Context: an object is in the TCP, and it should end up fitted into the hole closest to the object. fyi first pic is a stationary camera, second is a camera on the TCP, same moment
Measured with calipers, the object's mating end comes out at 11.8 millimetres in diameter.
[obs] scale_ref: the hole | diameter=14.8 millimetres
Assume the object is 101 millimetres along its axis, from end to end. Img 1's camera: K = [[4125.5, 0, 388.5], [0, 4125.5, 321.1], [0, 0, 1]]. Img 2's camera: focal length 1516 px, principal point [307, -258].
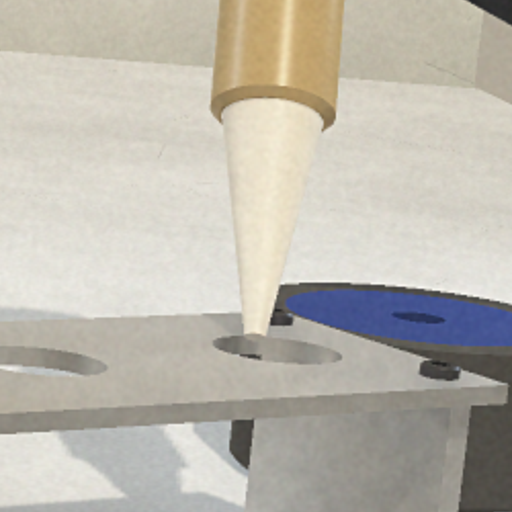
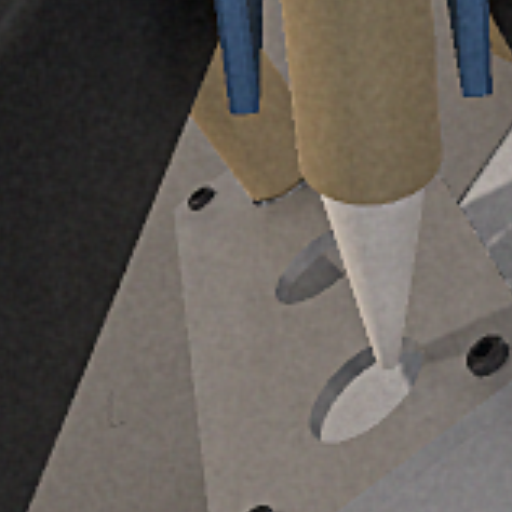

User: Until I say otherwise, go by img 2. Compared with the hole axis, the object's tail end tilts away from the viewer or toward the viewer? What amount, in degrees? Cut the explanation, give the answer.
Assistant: Toward, 24.5°
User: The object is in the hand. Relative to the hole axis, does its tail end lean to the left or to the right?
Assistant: Right
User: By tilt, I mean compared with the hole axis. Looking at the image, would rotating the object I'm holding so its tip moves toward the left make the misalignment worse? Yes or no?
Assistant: Yes
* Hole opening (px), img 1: [277, 349]
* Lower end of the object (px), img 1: [254, 336]
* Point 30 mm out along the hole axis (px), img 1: [307, 85]
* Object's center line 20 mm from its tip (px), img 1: [267, 175]
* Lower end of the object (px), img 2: [388, 361]
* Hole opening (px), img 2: [365, 387]
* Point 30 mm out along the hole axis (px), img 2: [207, 173]
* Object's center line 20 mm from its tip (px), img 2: [375, 217]
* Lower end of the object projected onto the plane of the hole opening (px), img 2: [391, 366]
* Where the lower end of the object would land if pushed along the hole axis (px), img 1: [254, 343]
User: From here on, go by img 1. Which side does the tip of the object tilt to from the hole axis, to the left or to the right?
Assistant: Right
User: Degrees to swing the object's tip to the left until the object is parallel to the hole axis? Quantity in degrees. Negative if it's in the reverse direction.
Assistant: 1.8
